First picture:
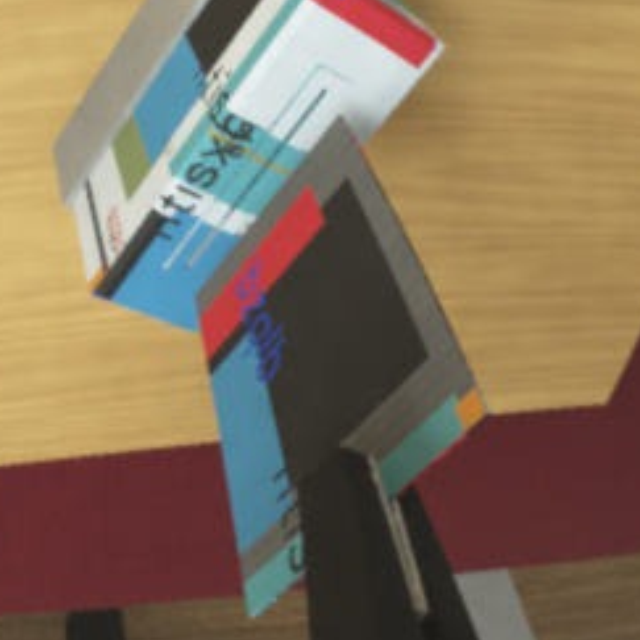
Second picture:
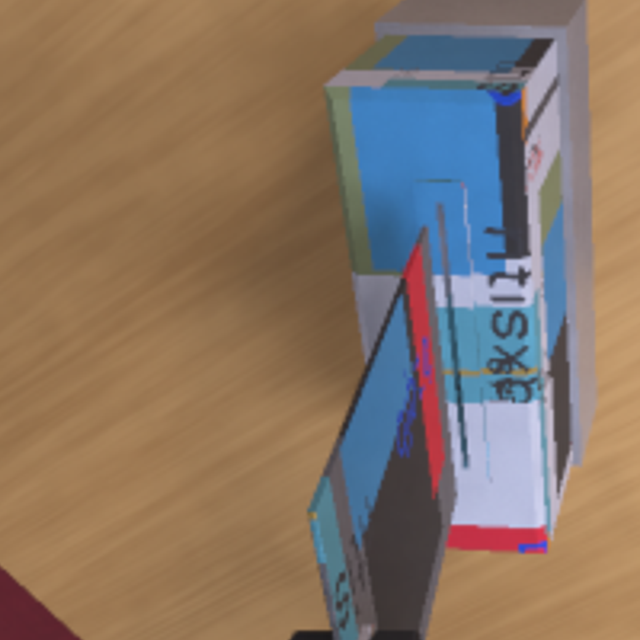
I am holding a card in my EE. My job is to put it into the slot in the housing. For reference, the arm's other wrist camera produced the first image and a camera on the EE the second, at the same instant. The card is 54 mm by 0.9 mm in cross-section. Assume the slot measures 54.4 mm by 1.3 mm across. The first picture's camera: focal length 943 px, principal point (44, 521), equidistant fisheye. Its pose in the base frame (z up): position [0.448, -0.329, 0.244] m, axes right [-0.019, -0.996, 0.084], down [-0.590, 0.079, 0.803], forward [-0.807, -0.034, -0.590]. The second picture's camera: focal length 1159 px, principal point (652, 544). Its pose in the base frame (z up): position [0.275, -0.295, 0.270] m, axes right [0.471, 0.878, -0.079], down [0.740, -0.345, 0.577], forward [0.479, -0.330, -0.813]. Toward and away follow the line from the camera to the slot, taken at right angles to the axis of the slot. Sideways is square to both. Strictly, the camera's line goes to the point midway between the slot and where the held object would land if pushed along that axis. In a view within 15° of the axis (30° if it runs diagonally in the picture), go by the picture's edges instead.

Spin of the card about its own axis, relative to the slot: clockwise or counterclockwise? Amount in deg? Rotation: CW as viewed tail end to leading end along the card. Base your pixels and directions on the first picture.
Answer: 0°

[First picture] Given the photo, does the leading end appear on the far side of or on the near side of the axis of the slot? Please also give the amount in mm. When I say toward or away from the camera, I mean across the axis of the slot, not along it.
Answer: 0 mm

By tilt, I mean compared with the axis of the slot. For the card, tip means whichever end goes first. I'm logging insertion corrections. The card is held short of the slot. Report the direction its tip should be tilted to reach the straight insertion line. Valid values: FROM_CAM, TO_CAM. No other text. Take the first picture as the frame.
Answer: TO_CAM

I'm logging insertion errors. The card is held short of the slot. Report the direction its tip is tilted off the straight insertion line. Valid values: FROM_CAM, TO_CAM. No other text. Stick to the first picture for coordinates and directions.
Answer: FROM_CAM
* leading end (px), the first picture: (264, 209)
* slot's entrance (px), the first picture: (253, 182)
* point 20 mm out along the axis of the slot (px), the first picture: (276, 236)
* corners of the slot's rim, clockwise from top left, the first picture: (320, 91), (325, 94), (191, 266), (186, 264)
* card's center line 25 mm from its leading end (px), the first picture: (287, 278)
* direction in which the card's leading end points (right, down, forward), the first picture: [0.00, -0.78, 0.63]
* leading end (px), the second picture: (441, 370)
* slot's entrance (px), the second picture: (453, 345)
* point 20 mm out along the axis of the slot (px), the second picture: (428, 395)
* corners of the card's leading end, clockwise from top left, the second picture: (423, 233), (428, 233), (456, 488), (452, 488)
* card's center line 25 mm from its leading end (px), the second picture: (421, 440)
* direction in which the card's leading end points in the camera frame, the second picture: [-0.02, -0.58, 0.81]
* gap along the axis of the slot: 10 mm
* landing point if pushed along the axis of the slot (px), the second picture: (453, 345)
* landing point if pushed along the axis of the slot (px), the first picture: (253, 182)
